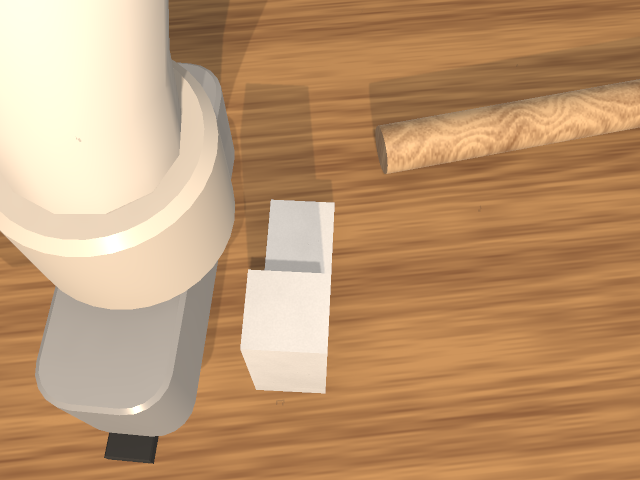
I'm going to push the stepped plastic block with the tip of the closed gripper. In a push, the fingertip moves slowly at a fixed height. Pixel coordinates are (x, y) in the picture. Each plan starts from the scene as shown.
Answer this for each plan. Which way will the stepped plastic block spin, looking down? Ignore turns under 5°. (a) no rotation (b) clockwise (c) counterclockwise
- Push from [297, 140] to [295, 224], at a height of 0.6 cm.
a
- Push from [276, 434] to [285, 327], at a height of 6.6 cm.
a
